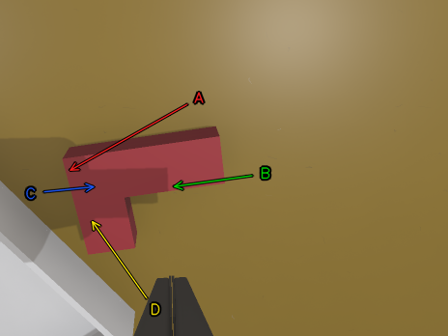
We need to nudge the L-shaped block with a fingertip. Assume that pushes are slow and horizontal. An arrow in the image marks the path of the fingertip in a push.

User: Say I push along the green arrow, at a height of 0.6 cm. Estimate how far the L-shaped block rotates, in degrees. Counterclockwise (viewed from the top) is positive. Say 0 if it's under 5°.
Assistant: 0
